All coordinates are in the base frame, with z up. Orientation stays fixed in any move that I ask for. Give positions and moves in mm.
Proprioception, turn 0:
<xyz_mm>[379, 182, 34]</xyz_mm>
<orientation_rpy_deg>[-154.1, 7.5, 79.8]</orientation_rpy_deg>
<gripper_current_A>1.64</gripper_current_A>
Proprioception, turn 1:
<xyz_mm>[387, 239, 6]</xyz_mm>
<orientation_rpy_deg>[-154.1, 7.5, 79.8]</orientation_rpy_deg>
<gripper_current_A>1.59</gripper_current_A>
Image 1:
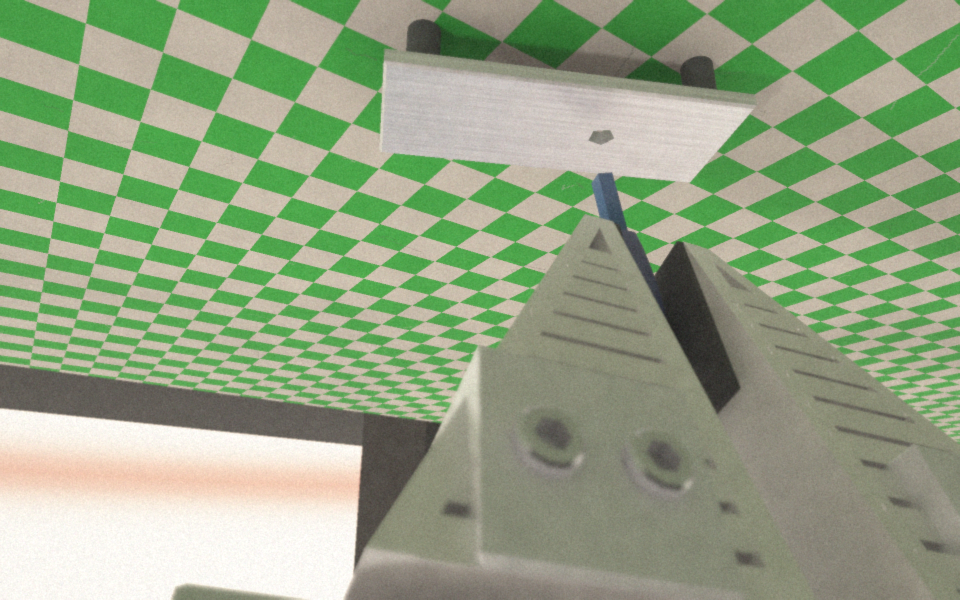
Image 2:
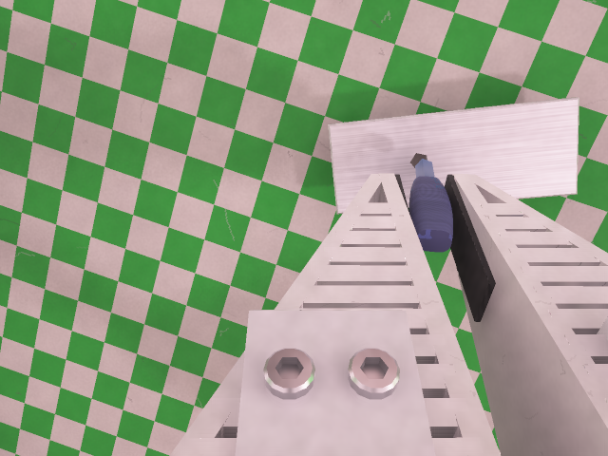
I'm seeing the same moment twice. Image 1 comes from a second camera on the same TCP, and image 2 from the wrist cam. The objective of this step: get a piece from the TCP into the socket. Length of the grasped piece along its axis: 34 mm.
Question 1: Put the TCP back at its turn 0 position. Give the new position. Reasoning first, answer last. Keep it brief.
Now at [387, 239, 6]
Move by [-8, -57, 28]
x: 387 - 8 = 379
y: 239 - 57 = 182
z: 6 + 28 = 34
So: [379, 182, 34]
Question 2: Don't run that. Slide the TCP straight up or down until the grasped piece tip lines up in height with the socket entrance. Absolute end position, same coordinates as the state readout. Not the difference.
[387, 239, -2]
